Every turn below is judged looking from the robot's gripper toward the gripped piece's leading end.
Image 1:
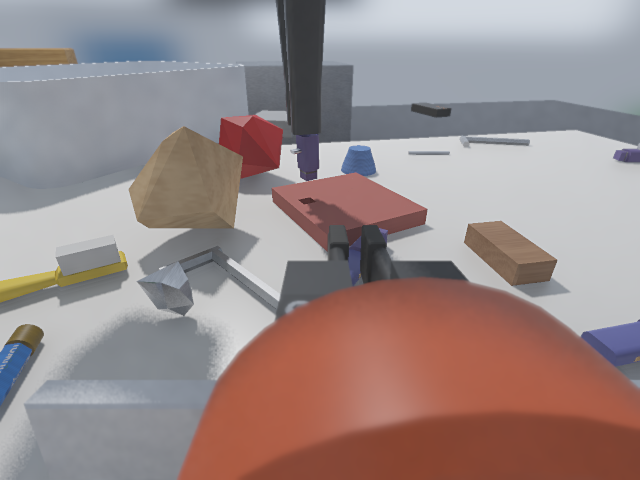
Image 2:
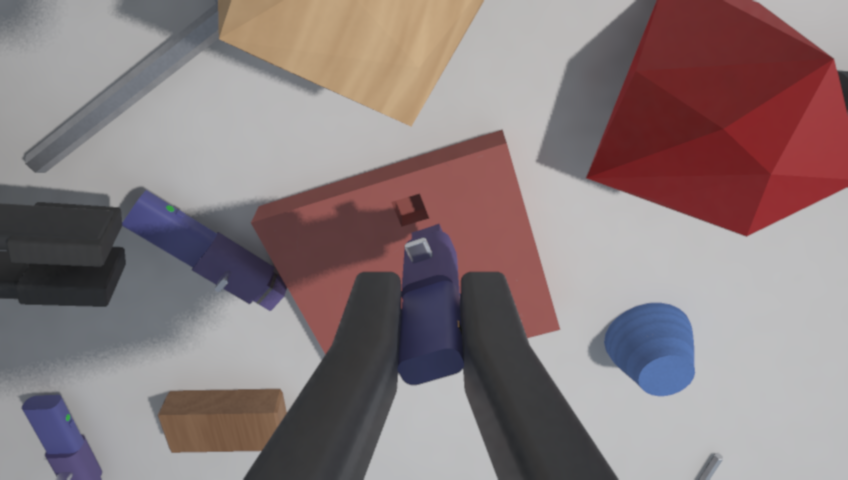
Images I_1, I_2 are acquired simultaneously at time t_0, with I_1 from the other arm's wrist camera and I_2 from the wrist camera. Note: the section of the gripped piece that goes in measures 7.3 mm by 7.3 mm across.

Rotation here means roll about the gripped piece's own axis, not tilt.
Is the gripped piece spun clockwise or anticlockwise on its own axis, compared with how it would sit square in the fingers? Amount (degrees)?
21 degrees anticlockwise
